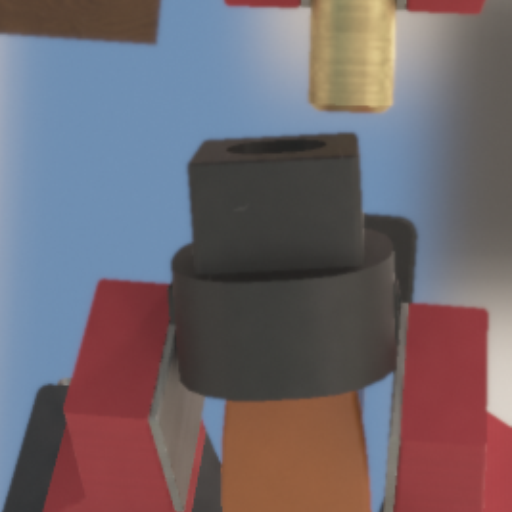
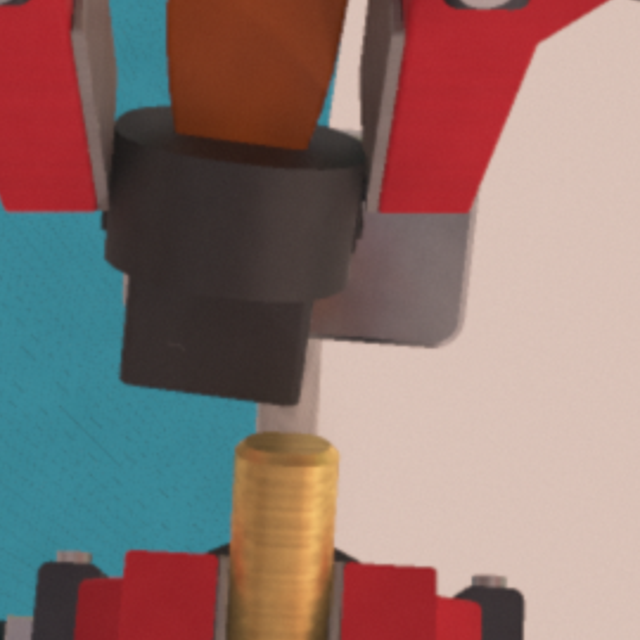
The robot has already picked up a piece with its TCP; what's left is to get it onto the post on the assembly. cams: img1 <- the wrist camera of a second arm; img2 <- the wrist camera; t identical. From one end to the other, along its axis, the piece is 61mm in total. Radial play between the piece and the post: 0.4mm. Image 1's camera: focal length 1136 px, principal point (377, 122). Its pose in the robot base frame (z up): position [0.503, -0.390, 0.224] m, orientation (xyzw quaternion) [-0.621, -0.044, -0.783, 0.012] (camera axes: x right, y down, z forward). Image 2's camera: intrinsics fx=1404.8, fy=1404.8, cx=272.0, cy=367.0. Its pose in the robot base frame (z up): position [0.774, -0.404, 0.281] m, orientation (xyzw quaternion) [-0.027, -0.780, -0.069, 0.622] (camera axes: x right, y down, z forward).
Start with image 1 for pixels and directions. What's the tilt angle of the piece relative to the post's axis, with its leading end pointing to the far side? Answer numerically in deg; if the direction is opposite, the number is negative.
-3
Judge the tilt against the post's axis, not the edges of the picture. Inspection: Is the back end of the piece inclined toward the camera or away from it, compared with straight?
The back end is inclined 3° away from the camera.
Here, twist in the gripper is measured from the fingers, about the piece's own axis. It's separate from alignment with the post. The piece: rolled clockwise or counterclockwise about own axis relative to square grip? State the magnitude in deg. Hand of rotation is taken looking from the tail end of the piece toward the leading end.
Clockwise, 4 deg
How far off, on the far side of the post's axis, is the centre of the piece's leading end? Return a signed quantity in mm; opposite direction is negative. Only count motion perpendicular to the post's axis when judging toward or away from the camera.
-12
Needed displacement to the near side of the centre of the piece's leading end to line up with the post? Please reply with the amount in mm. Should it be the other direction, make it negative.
-12
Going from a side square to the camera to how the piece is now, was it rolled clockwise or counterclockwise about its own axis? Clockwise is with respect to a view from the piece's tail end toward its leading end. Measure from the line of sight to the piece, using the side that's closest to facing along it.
Counterclockwise
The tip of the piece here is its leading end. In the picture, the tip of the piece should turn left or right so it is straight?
right
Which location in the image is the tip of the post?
(350, 110)
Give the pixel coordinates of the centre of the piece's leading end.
(276, 146)
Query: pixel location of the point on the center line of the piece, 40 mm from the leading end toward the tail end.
(296, 478)
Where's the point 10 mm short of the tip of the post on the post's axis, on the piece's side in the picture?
(347, 190)
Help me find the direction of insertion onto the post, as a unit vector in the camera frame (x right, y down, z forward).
[0.03, -1.00, -0.09]
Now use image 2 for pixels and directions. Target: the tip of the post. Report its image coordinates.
(287, 442)
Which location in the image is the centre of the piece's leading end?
(214, 368)
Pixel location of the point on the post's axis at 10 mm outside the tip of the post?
(292, 346)
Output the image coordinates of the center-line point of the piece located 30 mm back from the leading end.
(247, 88)
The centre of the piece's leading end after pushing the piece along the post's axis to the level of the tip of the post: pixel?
(213, 398)
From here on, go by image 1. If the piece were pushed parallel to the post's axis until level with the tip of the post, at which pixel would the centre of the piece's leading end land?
(277, 117)
